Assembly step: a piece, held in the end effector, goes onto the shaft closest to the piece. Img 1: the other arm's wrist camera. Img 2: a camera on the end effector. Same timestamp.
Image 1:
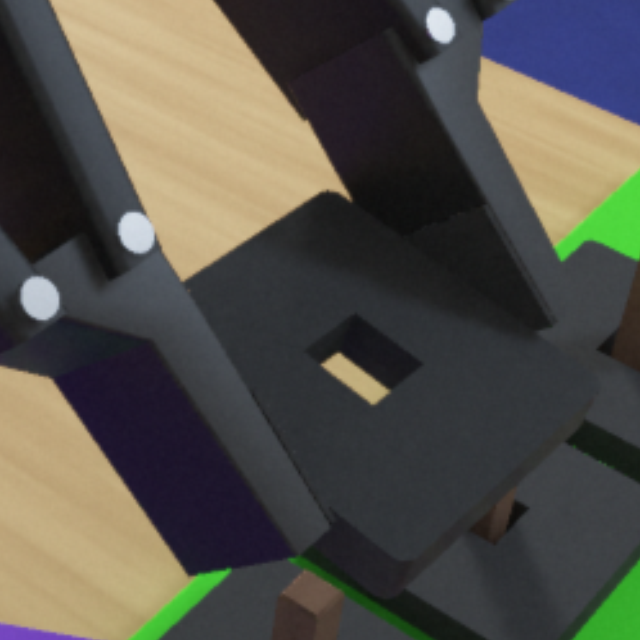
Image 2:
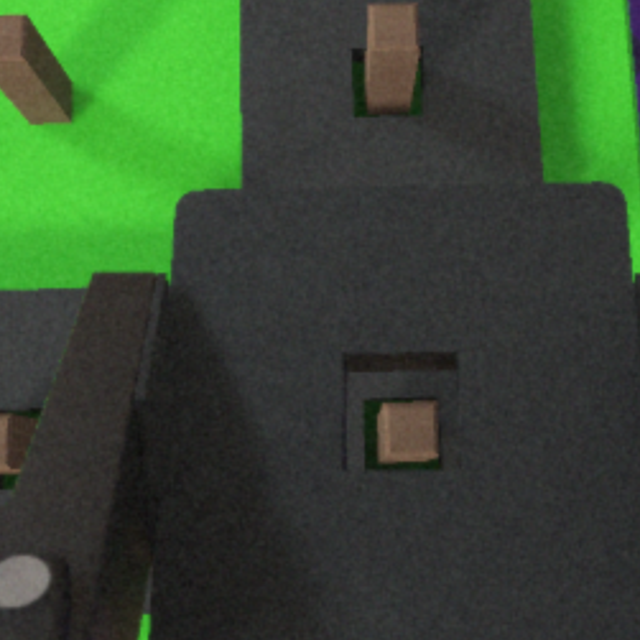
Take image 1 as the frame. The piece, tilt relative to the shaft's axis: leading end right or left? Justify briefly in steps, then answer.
Leading end at [346, 397]
10 mm back along its center line: [370, 343]
If it were straight, that would be at [356, 338]
The difference has a component of 14.2 px right
At about 8.27 px/mm, that's 14.2 / 8.27 = 1.7 mm
Its back end leans asin(1.7 / 10) = 10° that way, so its leading end points left
=> Left

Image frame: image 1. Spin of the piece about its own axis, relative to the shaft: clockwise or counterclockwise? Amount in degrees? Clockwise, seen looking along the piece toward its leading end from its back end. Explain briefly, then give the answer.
Across its leading end, its midline runs from [211, 294] to [491, 508]
Matched to the shaft, that would run from [208, 296] to [494, 506]
So it's rolled about 2° clockwise
=> Clockwise, 2°

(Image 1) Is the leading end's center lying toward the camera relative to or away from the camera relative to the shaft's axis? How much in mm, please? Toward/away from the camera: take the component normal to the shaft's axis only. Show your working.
Leading end at [346, 397], shaft at [311, 592]
Gap along the axis ≈ 34.8 mm
Pushed straight on, it lands at [316, 577]
Its miss has a component of 15.5 px away from the camera
Scale that way ≈ 5.5 px/mm
Offset = 15.5 / 5.5 = 2.8 mm
=> Away, 2.8 mm

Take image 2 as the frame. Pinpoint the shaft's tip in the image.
[411, 429]

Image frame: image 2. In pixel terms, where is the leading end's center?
[402, 426]

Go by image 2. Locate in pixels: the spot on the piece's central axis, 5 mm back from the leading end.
[401, 415]

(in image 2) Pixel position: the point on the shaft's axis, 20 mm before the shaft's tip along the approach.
[420, 421]

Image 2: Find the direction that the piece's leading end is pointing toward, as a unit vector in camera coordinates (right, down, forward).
[0.07, 0.42, 0.90]

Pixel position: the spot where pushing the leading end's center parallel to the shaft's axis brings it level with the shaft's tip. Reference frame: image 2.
[391, 438]

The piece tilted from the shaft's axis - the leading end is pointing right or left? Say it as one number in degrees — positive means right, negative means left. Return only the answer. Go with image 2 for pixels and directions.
4

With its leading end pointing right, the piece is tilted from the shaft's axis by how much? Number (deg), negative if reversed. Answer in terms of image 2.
4

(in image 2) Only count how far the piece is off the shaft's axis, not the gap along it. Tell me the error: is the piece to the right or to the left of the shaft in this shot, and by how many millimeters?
To the left, 2.6 millimeters

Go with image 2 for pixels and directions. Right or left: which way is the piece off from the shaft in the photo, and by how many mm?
Left, 2.6 mm
